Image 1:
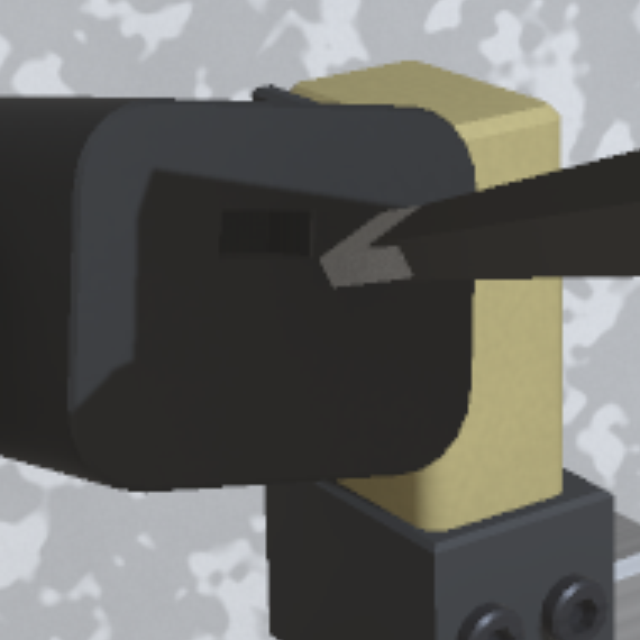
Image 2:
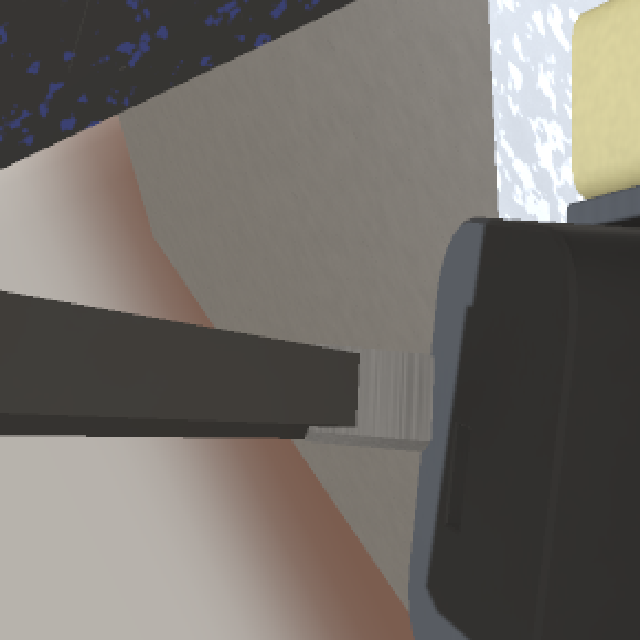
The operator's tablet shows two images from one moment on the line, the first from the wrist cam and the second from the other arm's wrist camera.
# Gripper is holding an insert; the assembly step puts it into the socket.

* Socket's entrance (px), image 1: [267, 234]
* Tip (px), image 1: [356, 249]
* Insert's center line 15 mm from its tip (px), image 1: [511, 227]
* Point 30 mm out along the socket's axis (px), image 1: [583, 265]
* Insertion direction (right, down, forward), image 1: [-0.53, -0.01, 0.85]
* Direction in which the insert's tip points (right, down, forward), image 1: [-0.55, 0.14, 0.82]
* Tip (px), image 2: [429, 403]
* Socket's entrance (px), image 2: [457, 477]
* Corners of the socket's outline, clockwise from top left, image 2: [455, 422], [469, 430], [458, 533], [445, 523]
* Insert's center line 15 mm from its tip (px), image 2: [202, 382]
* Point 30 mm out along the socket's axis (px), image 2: [9, 459]
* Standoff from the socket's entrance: 2.7 mm
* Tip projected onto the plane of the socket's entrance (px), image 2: [469, 405]
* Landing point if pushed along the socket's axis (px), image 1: [331, 247]
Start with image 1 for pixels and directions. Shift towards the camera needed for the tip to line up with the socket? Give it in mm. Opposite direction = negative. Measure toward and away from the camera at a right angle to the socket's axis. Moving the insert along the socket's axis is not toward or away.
5.1
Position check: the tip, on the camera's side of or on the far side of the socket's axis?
Far side
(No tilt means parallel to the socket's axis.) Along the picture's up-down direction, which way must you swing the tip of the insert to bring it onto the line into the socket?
Upward
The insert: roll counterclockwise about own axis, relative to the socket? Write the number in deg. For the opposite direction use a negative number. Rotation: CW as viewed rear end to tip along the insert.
29
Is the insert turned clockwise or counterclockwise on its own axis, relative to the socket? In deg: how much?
29 degrees counterclockwise
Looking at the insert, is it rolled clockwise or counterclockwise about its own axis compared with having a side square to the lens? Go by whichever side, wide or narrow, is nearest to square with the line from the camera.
Counterclockwise
